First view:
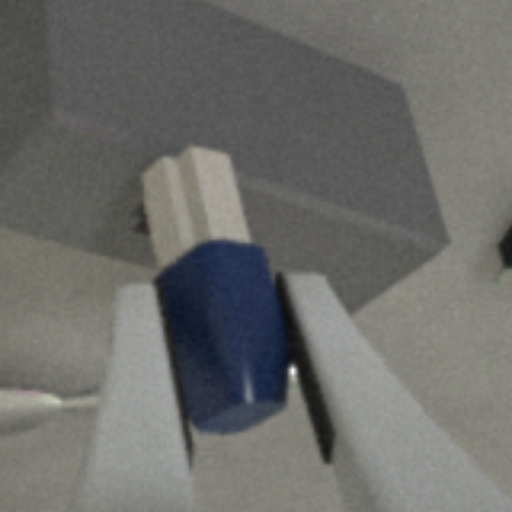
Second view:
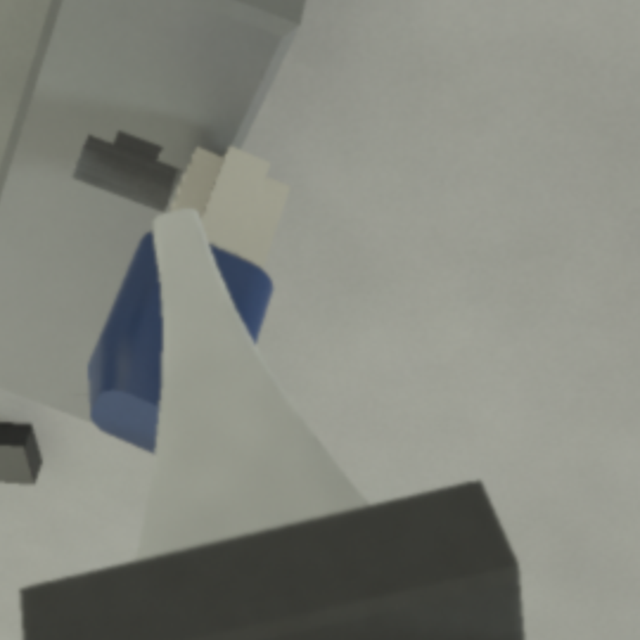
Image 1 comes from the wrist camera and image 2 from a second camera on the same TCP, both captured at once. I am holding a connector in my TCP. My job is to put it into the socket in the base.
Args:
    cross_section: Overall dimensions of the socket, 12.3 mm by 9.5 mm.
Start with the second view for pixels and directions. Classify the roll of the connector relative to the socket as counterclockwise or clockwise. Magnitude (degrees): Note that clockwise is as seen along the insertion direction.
0 deg
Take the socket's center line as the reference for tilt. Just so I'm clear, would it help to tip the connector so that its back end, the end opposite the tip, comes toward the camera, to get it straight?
Yes
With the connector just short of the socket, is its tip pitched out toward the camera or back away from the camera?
Out toward the camera
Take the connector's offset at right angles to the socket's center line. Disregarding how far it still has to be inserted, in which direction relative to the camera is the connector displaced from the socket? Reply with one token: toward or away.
toward
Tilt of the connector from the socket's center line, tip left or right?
right
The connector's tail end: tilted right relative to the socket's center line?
no
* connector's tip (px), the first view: (183, 171)
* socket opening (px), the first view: (172, 214)
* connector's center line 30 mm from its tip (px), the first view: (230, 371)
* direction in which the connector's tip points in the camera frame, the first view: [-0.16, -0.89, 0.43]
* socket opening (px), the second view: (126, 174)
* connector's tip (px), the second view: (234, 183)
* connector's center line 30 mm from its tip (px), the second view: (163, 379)
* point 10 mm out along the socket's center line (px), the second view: (108, 225)
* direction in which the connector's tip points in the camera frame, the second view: [0.33, -0.73, 0.60]
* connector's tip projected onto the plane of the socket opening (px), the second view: (238, 168)
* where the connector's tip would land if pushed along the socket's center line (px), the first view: (181, 155)
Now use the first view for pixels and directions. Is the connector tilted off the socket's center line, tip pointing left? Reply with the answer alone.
yes
